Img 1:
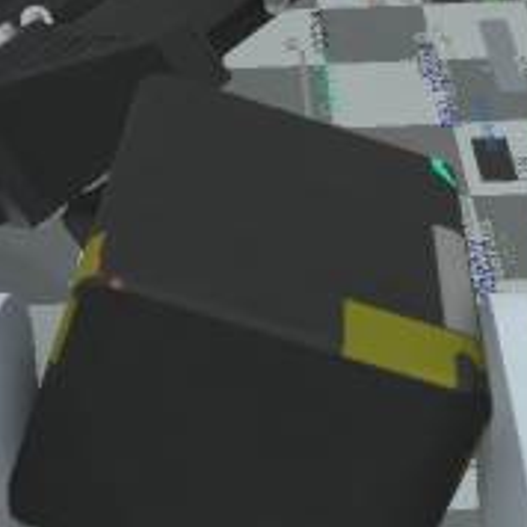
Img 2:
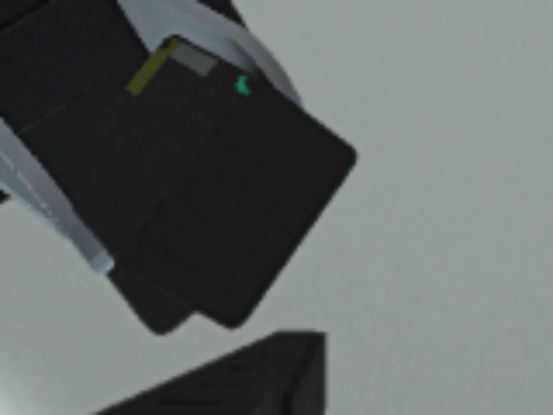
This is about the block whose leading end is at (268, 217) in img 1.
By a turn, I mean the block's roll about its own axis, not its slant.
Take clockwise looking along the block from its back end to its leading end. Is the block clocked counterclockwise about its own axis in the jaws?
no
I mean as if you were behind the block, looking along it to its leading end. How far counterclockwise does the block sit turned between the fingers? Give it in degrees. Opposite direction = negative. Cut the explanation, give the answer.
-20
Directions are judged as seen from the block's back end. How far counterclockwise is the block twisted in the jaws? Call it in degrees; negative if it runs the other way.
-20
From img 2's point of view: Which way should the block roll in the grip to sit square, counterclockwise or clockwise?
clockwise
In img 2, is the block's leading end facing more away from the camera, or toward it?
toward
